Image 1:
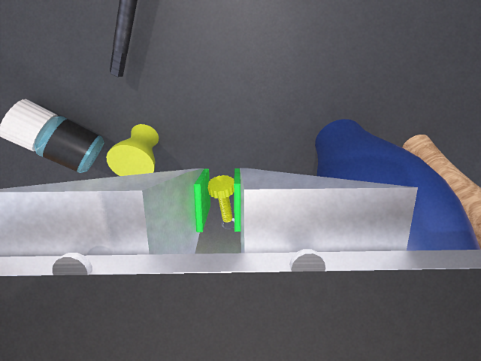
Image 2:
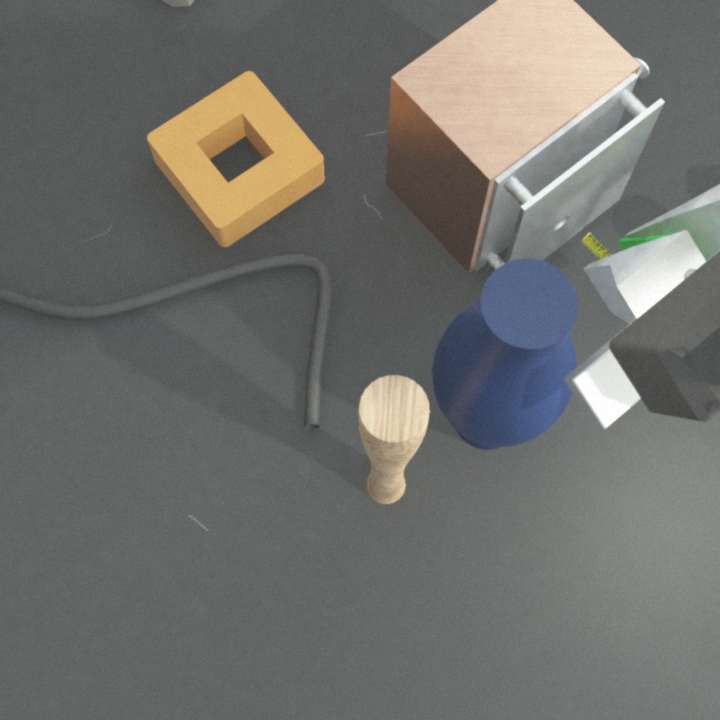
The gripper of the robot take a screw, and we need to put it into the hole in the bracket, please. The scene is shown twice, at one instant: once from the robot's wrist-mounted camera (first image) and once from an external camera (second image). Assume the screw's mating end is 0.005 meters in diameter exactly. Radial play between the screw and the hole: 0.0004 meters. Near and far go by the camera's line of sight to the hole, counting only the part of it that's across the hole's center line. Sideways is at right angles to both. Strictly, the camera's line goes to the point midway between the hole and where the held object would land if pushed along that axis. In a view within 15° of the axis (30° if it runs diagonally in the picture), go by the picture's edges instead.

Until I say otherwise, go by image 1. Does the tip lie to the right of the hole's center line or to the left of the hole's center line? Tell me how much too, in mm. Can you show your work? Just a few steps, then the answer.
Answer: Tip at [227, 218], hole at [228, 223]
Gap along the axis ≈ 10.5 mm
Pushed straight in, it lands at [228, 231]
Its miss has a component of 1.0 px left
Scale that way ≈ 1.92 px/mm
Offset = 1.0 / 1.92 = 0.5 mm
Final answer: 0.5 mm left
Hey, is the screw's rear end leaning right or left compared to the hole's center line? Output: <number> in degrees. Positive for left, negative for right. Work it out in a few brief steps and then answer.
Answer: Tip at [227, 218]
20 mm back along its center line: [221, 185]
If it were straight, that would be at [226, 189]
The difference has a component of 4.5 px left
At about 2.32 px/mm, that's 4.5 / 2.32 = 1.9 mm
Its rear end leans asin(1.9 / 20) = 5° that way, so its tip points right
Final answer: 5
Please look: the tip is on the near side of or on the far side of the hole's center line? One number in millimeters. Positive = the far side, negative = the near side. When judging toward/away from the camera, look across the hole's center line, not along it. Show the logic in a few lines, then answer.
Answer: Image 1: tip at [227, 218], hole at [228, 223]
Image 2: tip at [585, 236], hole at [561, 222]
Let g be the gap along the axis, d the offset away from image 1's camera, and s the offset to the right in image 1
s ≈ -0.5 mm
In image 1 it looks 2.0 mm out along the axis: 0.61 g + 0.79 d = 2.0
In image 2 it looks 9.2 mm out along the axis: 0.98 g + 0.21 d - 0.08 s = 9.2
Solving: g = 10.6 mm, d = -5.6 mm
Final answer: -5.6
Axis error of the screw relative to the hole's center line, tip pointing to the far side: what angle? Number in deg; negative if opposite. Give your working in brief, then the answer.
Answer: Tip at [227, 218]
20 mm back along its center line: [221, 185]
If it were straight, that would be at [226, 189]
The difference has a component of 4.4 px to the far side
At about 1.61 px/mm, that's 4.4 / 1.61 = 2.7 mm
Its rear end leans asin(2.7 / 20) = 8° that way, so its tip points to the near side
Final answer: -8
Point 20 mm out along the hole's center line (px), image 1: [227, 197]
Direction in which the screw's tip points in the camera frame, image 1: [0.11, 0.81, 0.57]
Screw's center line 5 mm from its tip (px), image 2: [595, 246]
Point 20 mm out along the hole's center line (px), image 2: [600, 263]
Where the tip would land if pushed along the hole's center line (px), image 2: [564, 215]
